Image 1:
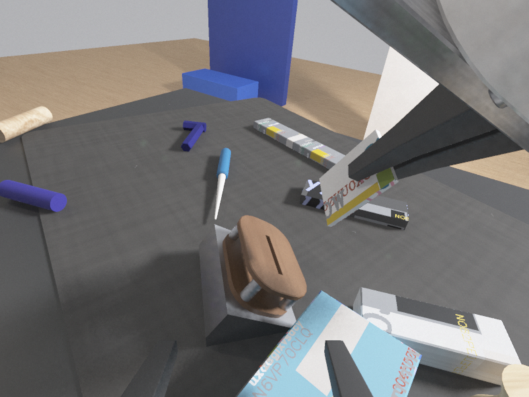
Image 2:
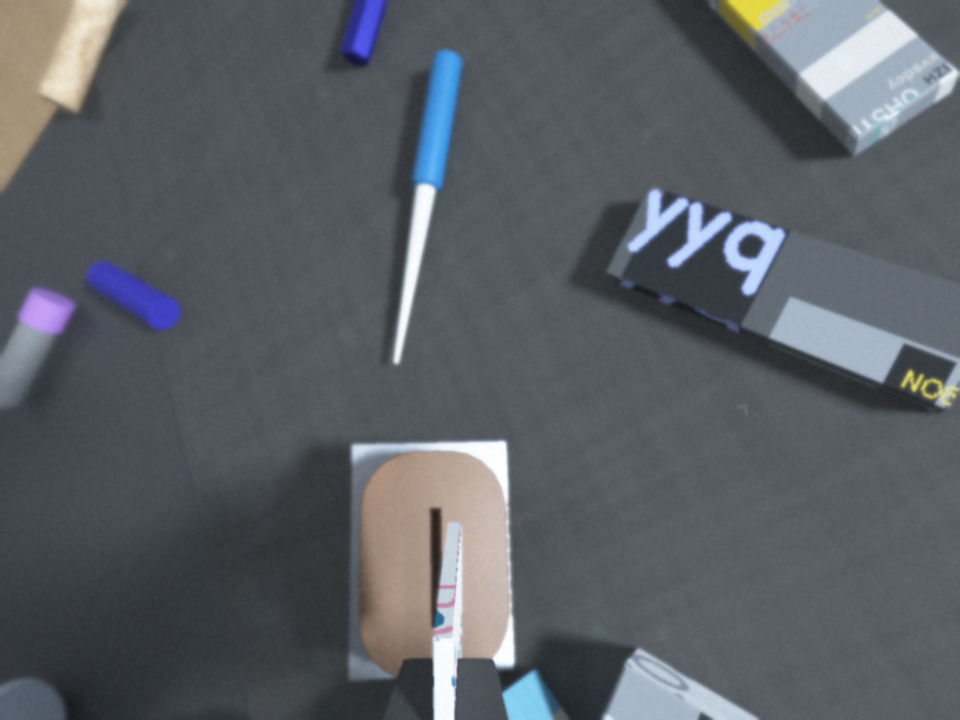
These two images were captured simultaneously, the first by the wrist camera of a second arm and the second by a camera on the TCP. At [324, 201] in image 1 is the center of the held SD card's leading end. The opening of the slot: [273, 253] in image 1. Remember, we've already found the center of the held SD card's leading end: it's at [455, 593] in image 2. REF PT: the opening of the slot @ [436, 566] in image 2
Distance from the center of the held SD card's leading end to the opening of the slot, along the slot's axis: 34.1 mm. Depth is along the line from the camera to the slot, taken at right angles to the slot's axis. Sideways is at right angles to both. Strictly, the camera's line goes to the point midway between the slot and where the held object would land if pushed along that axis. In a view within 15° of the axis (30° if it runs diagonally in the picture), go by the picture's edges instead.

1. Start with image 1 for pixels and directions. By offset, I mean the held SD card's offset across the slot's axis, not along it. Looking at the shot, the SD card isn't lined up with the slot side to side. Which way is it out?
Right

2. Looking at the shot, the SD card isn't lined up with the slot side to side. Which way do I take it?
Left

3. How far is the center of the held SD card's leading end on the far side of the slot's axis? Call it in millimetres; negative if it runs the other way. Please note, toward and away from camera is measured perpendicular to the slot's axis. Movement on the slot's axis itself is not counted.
-0.1

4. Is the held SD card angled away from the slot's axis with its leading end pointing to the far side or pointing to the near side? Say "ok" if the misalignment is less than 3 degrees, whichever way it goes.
Far side

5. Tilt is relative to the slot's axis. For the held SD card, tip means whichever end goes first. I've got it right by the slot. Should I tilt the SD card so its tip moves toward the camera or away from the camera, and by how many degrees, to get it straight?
Tip toward the camera, 20.5°

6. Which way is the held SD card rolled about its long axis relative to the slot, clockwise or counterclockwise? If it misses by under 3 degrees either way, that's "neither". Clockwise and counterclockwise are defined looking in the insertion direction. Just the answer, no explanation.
neither

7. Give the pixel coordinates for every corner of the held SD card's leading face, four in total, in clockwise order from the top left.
[318, 178], [322, 180], [331, 227], [327, 226]

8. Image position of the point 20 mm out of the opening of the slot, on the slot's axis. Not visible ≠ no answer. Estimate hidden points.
[301, 223]

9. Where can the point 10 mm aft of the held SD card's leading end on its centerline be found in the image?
[341, 188]

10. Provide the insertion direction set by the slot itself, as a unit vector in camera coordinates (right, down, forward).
[-0.59, 0.72, 0.37]

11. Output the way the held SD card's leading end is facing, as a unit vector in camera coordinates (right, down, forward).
[-0.52, 0.52, 0.68]

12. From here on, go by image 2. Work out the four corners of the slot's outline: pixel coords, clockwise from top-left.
[429, 507], [441, 507], [443, 627], [430, 628]

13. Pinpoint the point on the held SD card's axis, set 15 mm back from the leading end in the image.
[450, 649]

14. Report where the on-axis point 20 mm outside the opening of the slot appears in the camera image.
[443, 577]

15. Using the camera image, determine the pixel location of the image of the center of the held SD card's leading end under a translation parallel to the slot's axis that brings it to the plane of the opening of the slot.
[440, 570]

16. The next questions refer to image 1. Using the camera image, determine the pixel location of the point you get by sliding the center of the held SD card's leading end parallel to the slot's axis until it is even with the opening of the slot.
[275, 255]
